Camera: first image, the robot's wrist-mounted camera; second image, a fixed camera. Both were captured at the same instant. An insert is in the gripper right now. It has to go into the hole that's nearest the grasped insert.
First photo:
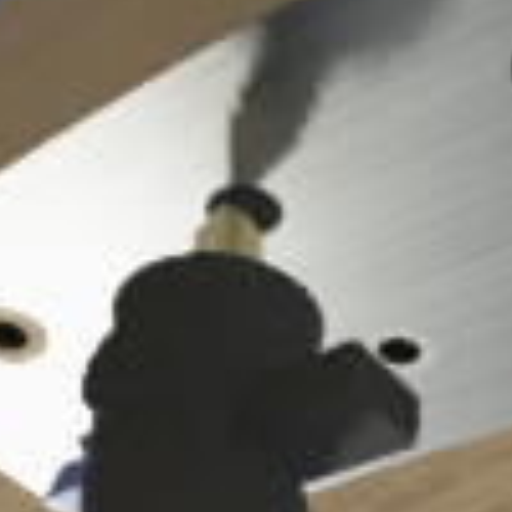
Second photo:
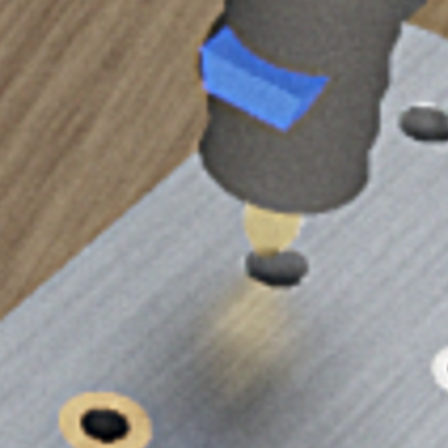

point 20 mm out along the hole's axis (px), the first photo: [219, 404]
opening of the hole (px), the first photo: [244, 211]
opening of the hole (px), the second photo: [275, 265]
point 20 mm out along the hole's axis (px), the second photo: [307, 103]
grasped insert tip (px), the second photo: [265, 250]

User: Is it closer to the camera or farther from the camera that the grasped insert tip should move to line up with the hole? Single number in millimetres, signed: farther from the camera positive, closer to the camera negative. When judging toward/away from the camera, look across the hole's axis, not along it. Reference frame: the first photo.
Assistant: 0.8

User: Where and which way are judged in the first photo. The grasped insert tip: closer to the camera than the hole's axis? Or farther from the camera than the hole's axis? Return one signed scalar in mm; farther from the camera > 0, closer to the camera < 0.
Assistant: -0.8
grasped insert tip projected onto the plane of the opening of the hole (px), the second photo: [264, 259]
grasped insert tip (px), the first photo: [231, 213]
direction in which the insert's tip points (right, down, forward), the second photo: [-0.07, 0.79, 0.61]
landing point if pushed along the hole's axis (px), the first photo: [233, 203]
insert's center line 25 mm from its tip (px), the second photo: [306, 45]
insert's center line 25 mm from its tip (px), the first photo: [199, 464]
